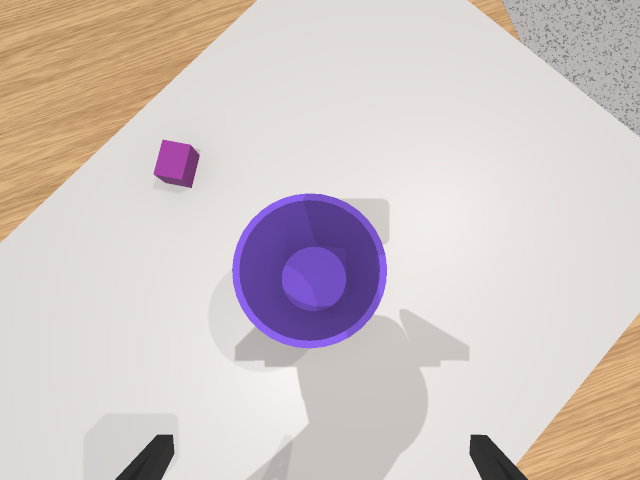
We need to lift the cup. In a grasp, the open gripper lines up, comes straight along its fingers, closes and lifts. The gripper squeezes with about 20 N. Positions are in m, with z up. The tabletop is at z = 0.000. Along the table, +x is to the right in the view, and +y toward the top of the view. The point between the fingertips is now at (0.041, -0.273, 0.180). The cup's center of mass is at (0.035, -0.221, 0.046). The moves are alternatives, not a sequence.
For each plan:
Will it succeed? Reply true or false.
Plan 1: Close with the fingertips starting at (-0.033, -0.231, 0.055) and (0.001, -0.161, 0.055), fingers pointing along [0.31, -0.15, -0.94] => false
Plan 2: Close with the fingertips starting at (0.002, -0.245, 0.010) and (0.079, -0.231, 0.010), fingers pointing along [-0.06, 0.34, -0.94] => false
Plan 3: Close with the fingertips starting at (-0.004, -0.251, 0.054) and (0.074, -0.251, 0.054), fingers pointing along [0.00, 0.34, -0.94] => false
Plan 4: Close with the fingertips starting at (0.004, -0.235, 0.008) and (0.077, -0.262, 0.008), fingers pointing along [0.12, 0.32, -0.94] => false
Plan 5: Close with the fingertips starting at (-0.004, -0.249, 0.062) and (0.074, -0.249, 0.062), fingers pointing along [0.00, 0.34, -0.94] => false
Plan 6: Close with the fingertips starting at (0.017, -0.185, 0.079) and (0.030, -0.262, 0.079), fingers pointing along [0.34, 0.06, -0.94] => true
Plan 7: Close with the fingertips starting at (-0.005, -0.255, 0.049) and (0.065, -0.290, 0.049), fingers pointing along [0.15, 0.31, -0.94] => false
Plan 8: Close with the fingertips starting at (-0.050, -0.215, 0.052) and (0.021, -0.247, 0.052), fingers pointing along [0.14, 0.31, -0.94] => false
